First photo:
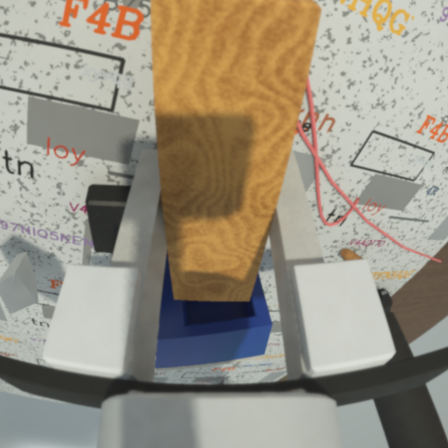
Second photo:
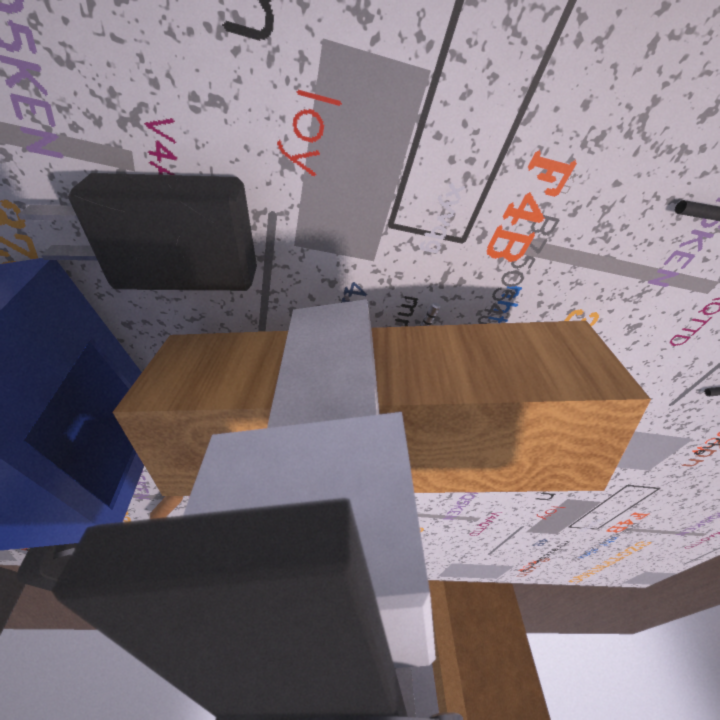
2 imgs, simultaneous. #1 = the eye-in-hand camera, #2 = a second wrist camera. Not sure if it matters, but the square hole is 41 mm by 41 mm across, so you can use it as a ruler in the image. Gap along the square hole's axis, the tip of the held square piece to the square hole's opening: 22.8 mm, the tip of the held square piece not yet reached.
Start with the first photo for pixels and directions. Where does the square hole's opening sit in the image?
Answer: [214, 290]
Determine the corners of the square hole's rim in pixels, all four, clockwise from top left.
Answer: [178, 267], [241, 259], [255, 315], [184, 324]
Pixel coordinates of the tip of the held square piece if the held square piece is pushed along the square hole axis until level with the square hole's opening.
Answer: [213, 289]
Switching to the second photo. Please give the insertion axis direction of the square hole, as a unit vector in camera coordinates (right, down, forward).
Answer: [-0.99, 0.13, 0.07]
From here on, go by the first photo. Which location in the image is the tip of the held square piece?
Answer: [211, 270]
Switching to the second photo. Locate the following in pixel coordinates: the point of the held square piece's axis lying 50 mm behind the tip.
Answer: [307, 409]
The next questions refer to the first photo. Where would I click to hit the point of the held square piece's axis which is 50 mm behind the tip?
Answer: [216, 212]
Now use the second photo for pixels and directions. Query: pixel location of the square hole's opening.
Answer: [102, 423]
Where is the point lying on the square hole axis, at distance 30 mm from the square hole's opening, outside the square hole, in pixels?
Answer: [184, 413]
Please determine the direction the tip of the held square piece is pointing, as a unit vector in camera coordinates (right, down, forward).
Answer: [-1.00, 0.03, 0.05]
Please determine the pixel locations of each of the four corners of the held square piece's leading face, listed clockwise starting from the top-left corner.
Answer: [167, 337], [199, 413], [160, 493], [112, 412]
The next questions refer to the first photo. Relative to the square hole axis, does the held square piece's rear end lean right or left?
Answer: Right
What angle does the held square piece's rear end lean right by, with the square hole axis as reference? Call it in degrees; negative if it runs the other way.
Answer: 4.5
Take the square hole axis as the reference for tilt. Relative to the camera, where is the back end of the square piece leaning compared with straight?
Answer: Toward the camera
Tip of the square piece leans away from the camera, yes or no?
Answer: Yes
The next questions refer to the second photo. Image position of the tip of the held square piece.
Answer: [164, 413]
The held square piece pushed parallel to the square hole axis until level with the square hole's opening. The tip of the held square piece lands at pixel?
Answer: [101, 420]
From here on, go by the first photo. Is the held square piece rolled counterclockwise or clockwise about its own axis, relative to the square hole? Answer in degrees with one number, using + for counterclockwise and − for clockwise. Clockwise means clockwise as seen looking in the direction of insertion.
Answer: -8.0
